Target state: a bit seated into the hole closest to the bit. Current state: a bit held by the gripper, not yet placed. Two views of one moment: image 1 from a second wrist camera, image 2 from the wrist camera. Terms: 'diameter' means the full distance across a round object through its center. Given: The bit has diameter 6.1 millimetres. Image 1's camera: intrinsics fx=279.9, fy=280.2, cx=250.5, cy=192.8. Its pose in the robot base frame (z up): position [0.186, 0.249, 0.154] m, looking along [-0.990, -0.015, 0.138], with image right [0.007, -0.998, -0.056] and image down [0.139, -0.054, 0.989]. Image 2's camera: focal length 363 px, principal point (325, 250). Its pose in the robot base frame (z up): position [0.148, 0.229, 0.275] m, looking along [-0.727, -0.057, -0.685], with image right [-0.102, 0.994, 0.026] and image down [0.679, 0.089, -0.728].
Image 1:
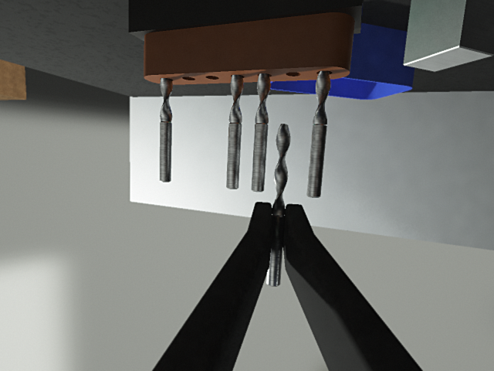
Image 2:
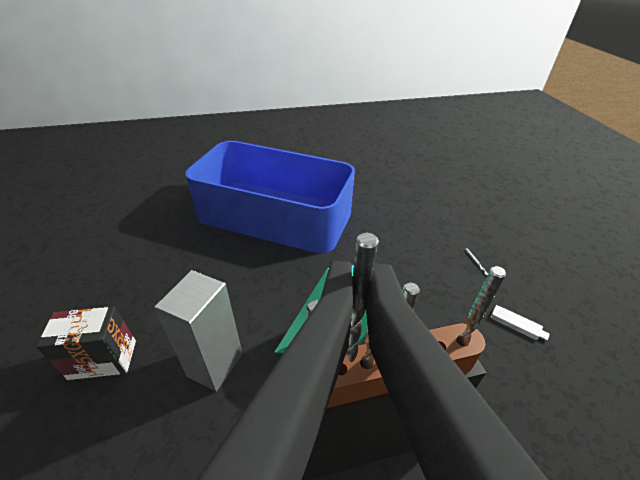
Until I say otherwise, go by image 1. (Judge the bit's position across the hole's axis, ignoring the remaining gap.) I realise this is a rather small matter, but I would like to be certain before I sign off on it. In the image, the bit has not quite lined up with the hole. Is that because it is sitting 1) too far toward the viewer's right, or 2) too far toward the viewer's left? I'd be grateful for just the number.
2
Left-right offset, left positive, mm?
2.2 mm
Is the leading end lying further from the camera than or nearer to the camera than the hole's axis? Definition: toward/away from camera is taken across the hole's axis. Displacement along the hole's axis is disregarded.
Nearer
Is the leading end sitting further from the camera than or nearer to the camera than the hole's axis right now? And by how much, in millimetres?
Nearer, 5.8 mm
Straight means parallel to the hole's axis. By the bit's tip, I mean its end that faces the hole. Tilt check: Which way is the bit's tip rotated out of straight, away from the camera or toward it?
The tip is rotated 3° away from the camera.
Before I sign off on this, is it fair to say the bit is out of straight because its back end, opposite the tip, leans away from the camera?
No
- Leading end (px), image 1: (284, 124)
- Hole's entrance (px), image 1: (293, 74)
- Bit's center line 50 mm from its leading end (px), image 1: (276, 243)
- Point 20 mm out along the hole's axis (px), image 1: (289, 122)
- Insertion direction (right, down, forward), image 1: [0.06, -0.99, -0.14]
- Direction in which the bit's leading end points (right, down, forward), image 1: [0.06, -0.99, -0.08]
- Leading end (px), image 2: (349, 355)
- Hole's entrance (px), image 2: (340, 369)
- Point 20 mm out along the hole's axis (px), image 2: (343, 345)
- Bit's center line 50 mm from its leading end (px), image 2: (361, 279)
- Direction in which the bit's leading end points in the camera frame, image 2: [-0.02, 0.69, 0.72]
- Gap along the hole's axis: 21.5 mm
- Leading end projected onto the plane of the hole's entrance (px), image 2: (346, 380)
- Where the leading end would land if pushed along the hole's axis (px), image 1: (288, 70)
